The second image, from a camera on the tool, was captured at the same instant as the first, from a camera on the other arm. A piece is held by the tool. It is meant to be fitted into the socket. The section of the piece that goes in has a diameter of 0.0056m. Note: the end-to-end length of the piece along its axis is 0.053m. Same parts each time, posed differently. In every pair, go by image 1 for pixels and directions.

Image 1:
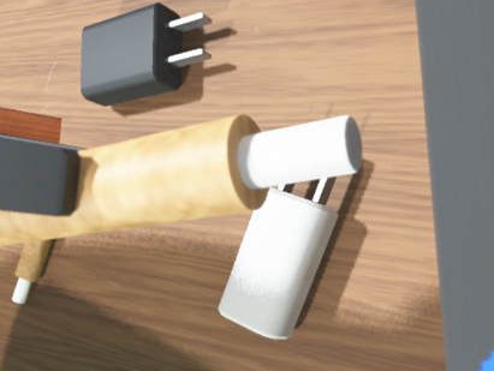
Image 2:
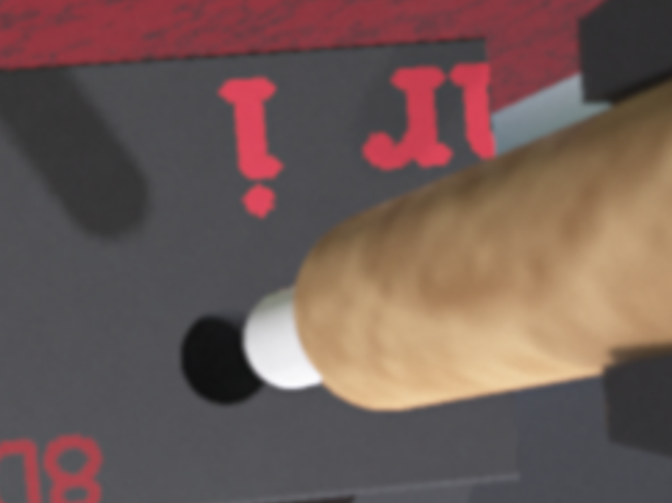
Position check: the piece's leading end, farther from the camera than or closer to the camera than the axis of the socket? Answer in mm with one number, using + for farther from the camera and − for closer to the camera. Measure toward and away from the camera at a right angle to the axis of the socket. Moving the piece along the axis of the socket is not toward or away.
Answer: 0.0
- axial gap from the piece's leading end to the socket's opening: 8.8 mm

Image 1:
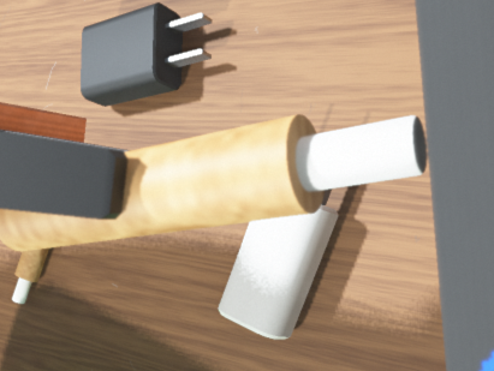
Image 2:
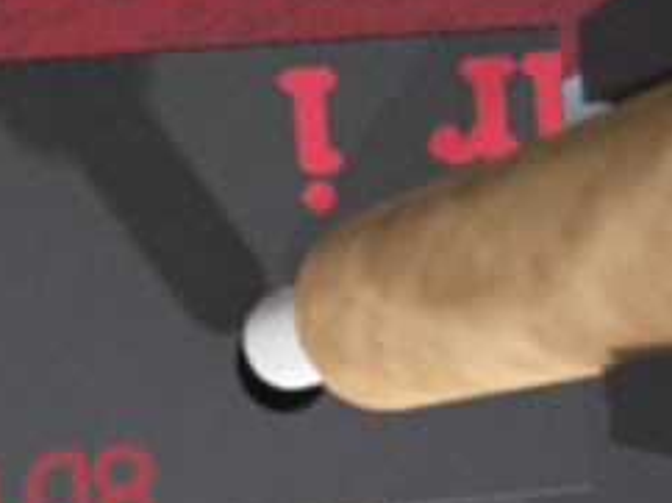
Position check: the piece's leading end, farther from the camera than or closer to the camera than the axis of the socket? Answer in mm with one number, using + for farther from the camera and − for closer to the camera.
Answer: 1.0
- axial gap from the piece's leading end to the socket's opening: 3.0 mm

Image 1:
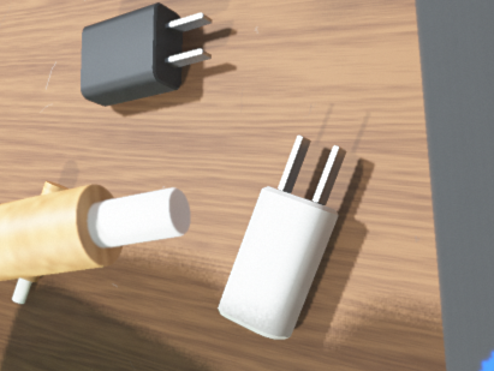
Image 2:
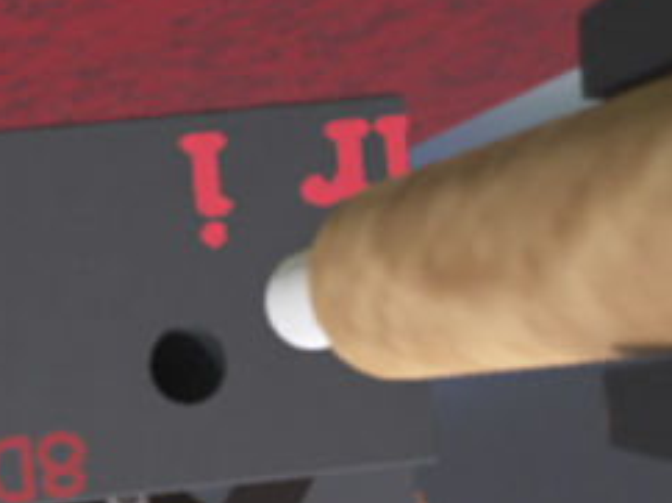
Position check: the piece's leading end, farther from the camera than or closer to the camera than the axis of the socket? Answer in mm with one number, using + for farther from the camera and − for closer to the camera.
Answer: 0.3
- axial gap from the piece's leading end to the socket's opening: 29.7 mm

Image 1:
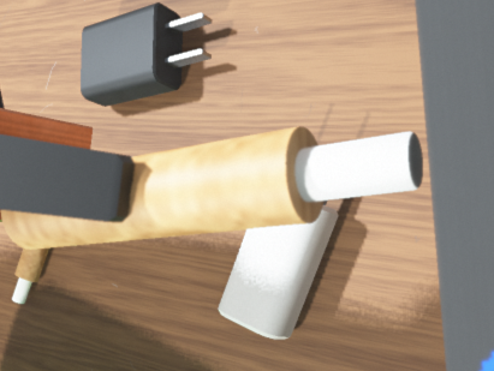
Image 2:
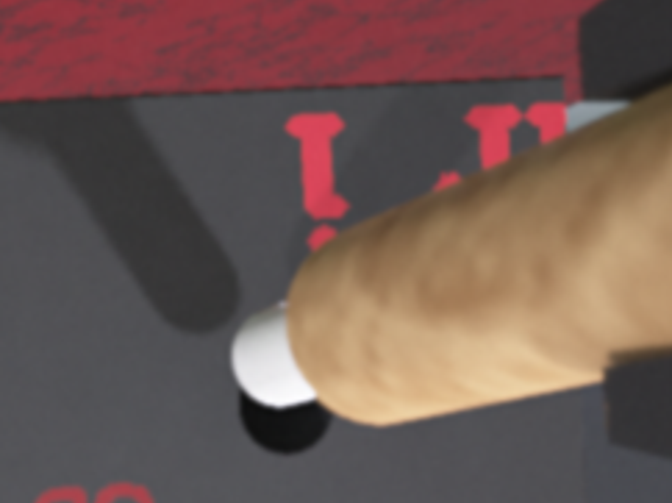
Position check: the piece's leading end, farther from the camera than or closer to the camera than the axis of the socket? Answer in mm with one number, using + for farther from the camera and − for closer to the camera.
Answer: 2.3
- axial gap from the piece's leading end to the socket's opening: 3.8 mm

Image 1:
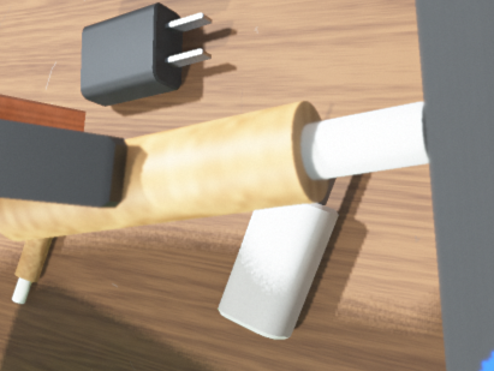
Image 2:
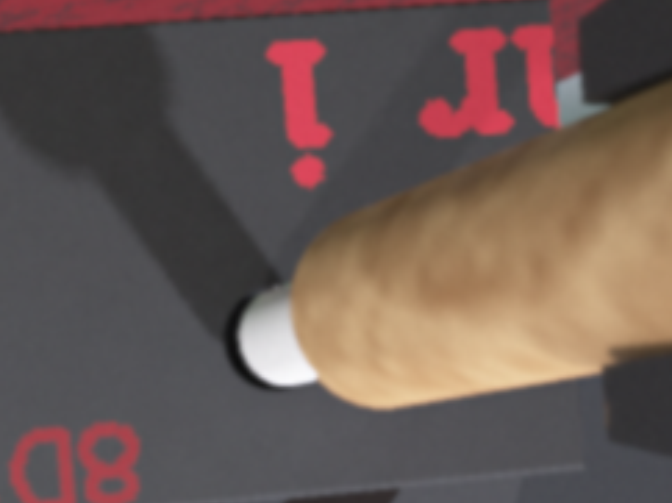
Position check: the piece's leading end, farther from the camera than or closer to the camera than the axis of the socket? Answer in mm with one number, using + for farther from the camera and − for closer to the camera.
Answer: -0.1
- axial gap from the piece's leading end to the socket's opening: 1.8 mm

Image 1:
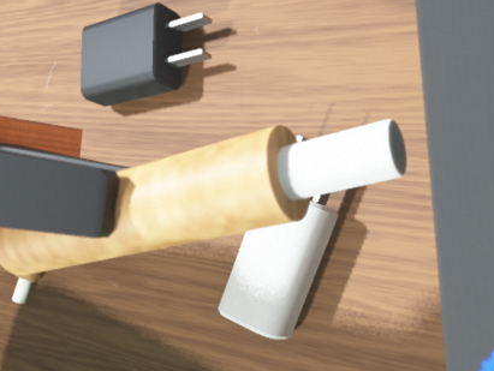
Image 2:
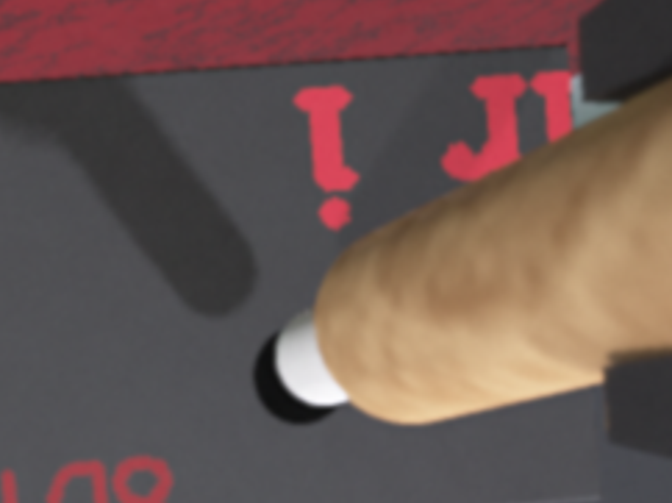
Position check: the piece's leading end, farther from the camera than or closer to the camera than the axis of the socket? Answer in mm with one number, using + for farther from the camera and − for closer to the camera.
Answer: 0.5
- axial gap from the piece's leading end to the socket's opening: 4.9 mm
